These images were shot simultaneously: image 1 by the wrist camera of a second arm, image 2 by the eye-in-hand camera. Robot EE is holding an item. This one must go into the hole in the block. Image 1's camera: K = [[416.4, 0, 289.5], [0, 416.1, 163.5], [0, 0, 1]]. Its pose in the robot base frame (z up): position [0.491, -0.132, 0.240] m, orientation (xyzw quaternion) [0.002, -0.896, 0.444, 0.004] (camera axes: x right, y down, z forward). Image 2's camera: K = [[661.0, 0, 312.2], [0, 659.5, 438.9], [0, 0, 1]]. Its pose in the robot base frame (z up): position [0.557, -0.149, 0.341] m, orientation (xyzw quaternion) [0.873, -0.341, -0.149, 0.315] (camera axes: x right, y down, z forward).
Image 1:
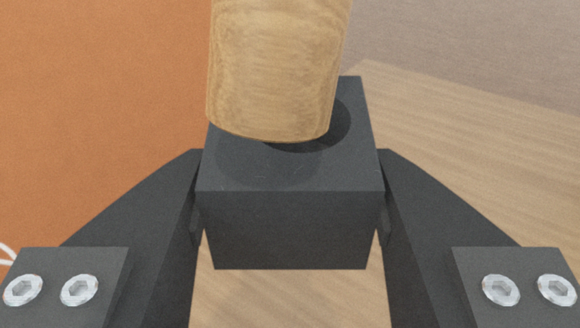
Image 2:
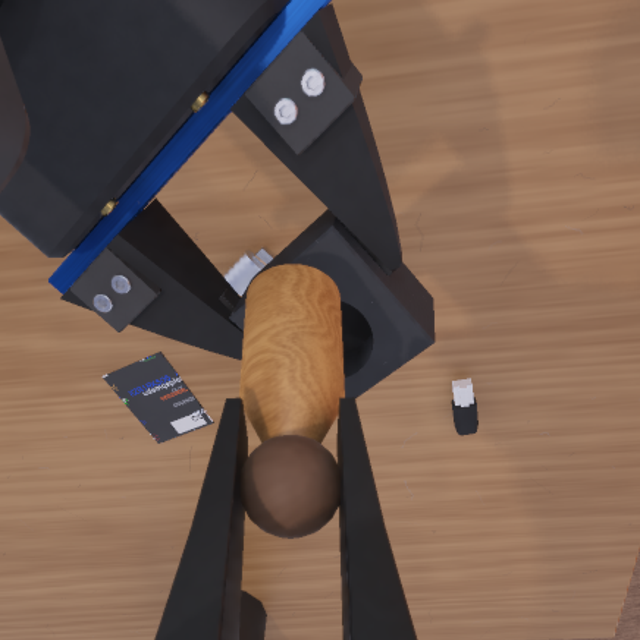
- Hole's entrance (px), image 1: [299, 117]
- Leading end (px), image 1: [267, 119]
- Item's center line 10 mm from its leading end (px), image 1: [274, 65]
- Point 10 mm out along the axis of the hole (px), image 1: [300, 82]
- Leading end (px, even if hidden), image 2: [293, 299]
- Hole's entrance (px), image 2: [328, 340]
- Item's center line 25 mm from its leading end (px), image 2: [292, 379]
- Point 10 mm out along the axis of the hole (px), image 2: [324, 358]
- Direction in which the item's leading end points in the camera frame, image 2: [-0.01, -0.82, 0.58]
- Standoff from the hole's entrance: 14 mm
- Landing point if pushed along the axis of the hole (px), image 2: [301, 279]
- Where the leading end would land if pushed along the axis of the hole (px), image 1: [270, 170]
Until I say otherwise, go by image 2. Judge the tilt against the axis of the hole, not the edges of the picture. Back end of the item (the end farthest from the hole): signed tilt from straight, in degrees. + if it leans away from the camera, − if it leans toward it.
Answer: 17°
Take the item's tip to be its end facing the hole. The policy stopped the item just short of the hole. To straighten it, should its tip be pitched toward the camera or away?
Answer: Its tip should be pitched away from the camera.
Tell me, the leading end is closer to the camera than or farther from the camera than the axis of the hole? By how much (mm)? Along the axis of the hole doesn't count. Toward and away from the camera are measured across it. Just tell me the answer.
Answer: 14 mm closer
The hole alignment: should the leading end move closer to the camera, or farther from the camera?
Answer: Farther
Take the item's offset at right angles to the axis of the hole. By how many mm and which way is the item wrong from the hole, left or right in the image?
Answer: 12 mm left
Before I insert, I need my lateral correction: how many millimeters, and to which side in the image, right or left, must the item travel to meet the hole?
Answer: 12 mm, right
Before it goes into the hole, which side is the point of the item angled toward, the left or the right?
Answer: It's angled toward the left.
